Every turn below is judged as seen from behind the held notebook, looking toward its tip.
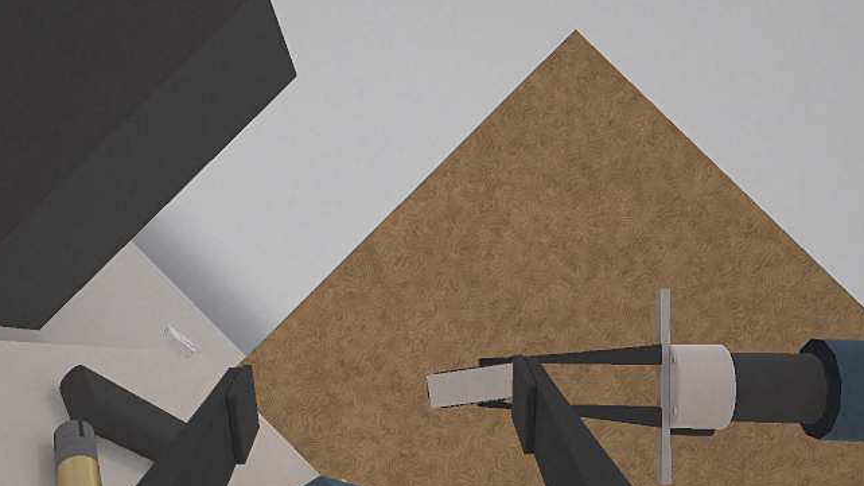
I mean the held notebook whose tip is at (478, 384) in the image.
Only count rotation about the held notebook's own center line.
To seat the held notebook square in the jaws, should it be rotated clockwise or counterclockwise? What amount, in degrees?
9.2 deg counterclockwise
